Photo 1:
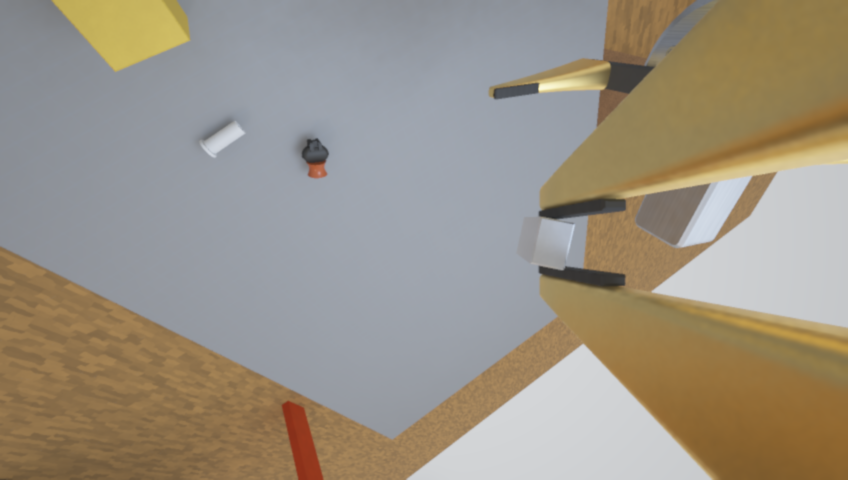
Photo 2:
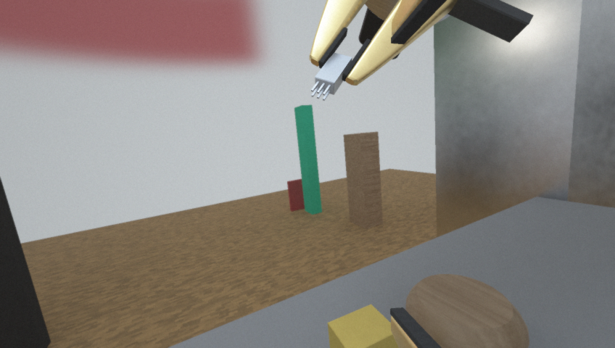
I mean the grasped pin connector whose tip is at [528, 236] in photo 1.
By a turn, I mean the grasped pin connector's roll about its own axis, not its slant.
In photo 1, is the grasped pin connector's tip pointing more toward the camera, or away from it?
away
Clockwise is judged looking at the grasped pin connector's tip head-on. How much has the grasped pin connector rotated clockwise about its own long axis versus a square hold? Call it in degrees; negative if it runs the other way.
-11
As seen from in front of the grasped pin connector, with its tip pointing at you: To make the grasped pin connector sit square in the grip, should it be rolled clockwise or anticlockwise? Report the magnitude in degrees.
11° clockwise
